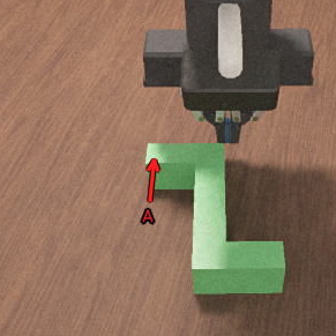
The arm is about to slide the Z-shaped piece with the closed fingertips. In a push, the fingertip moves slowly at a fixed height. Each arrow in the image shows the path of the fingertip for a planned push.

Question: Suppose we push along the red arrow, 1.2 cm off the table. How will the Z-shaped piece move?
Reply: It slides, and turns clockwise by about 10° (seen from above).

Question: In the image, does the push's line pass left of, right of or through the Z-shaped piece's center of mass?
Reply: Left of it

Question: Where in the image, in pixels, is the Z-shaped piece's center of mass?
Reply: (210, 213)

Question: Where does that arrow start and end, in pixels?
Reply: From (149, 200) to (154, 160)
